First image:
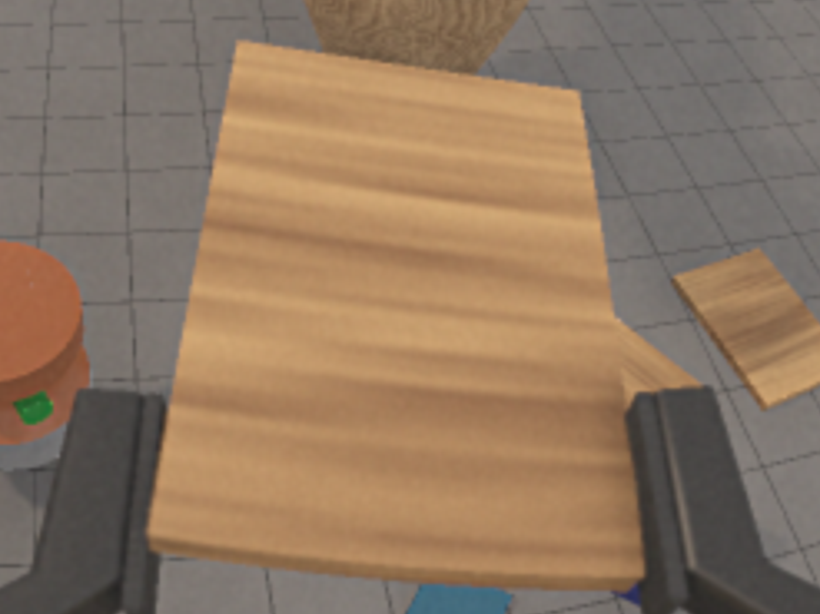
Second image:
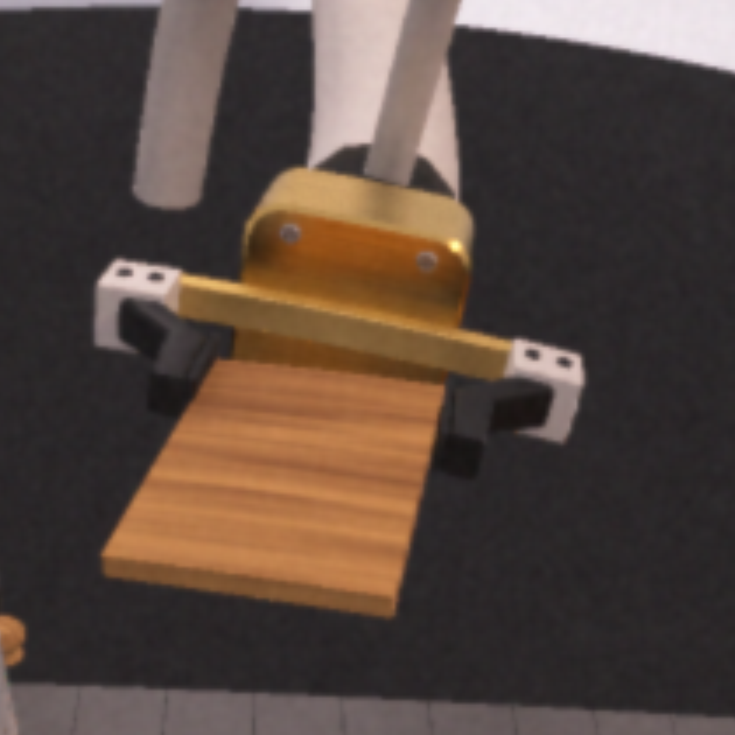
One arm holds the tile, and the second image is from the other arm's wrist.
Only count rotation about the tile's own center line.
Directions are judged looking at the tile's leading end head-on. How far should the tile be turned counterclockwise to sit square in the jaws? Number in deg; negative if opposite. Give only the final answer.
-8

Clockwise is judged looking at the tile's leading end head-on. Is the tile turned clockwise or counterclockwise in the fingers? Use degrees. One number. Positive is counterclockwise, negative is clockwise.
8

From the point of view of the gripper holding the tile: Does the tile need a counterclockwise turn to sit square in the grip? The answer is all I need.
Yes

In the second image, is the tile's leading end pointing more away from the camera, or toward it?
Toward

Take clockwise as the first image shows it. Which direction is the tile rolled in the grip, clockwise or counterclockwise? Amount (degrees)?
8° clockwise
